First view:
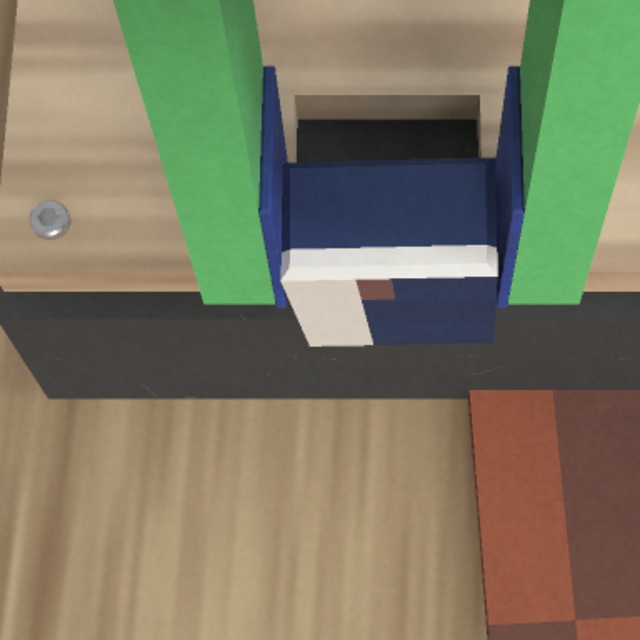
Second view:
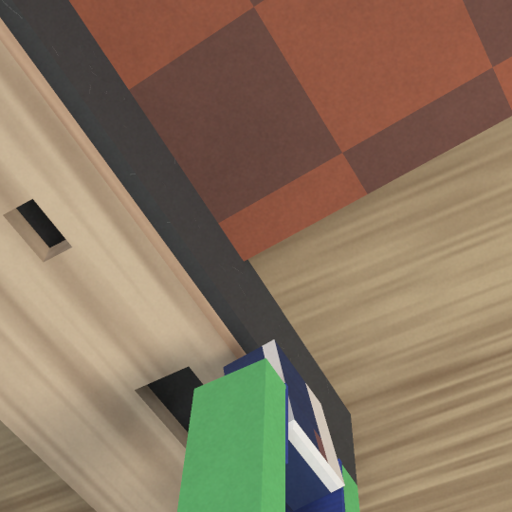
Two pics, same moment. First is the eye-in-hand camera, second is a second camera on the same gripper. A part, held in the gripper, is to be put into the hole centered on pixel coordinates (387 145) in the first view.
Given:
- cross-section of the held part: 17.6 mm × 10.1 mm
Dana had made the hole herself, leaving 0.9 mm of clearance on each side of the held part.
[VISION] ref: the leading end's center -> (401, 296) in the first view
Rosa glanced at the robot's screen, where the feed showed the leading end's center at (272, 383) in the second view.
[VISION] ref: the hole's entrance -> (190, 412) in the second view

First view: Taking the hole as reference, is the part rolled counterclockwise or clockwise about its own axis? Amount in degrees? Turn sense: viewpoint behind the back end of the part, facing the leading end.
0°
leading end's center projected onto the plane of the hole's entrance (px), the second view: (273, 371)
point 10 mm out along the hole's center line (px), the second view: (184, 450)
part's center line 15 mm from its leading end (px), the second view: (286, 440)
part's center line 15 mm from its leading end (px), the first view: (392, 244)

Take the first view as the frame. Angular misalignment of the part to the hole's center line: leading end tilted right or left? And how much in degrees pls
3° right

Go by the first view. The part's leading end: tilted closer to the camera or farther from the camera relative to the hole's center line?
farther

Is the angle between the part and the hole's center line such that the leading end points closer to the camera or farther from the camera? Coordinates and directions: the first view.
farther
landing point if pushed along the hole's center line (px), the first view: (401, 310)

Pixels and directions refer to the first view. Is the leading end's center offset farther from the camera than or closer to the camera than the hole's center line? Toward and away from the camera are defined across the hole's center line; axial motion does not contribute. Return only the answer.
closer
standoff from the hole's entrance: 3.3 mm
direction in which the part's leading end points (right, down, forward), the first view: [0.06, 0.15, 0.99]
